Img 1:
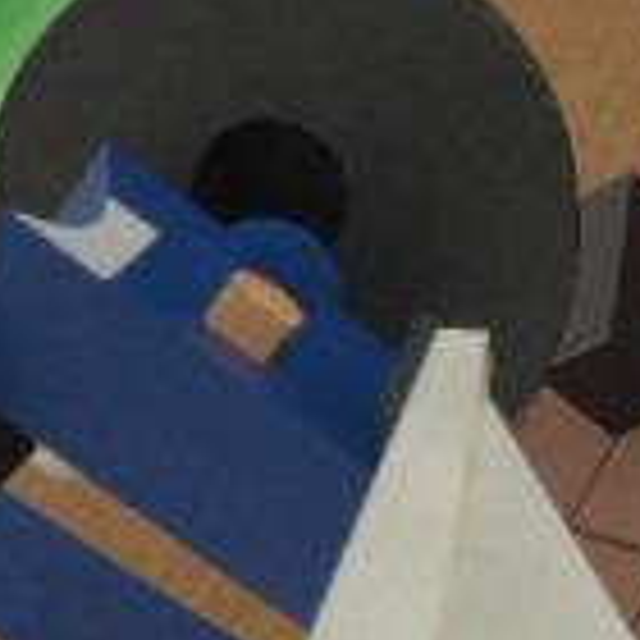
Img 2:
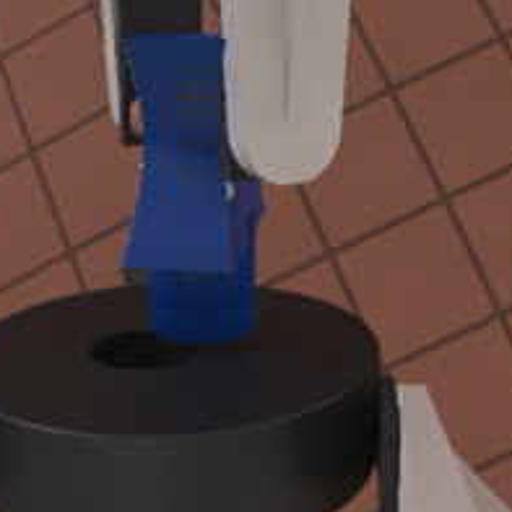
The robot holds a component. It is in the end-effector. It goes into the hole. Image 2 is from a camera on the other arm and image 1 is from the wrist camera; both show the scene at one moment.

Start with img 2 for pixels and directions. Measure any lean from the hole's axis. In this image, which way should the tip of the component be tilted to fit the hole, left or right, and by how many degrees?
Right, 2 degrees

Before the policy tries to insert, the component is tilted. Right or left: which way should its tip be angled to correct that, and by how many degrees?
Right, 2 degrees

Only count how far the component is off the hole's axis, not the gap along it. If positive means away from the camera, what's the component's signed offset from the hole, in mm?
+4 mm

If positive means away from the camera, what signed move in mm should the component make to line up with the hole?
-4 mm

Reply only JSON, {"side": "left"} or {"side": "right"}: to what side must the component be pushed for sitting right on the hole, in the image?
{"side": "left"}

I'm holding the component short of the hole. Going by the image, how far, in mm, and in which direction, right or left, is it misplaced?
9 mm, right
